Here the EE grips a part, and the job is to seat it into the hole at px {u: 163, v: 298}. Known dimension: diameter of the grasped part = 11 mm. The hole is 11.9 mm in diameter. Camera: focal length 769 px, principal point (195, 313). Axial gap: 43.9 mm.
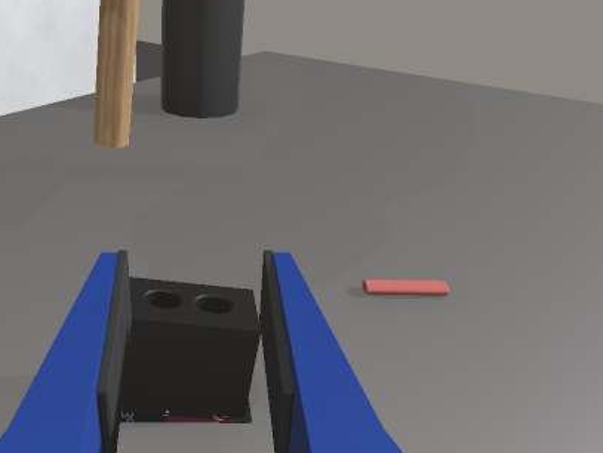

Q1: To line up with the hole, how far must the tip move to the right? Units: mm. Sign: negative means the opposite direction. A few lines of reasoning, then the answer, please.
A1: Tip at (110, 141), hole at (163, 298)
Gap along the axis ≈ 43.9 mm
Pushed straight in, it lands at (100, 268)
Its miss has a component of 65.4 px to the left
Scale that way ≈ 3.05 px/mm
Offset = 65.4 / 3.05 = 21.4 mm
Final answer: 21.4
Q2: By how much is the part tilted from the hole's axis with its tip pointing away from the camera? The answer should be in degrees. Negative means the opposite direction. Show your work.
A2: If it were straight, the part would be seen about 73° from end-on
It's seen about 70° from end-on
Its rear end leans 73 - 70 = 3° nearer to the camera, so its tip points further from the camera
Final answer: 3
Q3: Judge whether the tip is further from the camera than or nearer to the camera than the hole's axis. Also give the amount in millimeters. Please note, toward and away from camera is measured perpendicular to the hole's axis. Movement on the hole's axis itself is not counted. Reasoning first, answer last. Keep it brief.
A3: Tip at (110, 141), hole at (163, 298)
Gap along the axis ≈ 43.9 mm
Pushed straight in, it lands at (100, 268)
Its miss has a component of 23.6 px further from the camera
Scale that way ≈ 1.37 px/mm
Offset = 23.6 / 1.37 = 17.2 mm
Final answer: 17.2 mm further
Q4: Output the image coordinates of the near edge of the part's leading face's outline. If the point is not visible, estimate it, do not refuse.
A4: (109, 147)
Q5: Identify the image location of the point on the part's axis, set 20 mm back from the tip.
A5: (114, 76)
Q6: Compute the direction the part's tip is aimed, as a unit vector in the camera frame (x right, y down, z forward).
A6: [-0.12, 0.84, 0.53]
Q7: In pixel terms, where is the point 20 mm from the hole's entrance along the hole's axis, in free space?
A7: (170, 241)
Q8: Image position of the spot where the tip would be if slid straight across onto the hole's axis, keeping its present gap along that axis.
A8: (179, 167)
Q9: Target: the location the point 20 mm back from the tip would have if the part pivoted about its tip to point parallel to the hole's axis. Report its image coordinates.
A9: (115, 76)
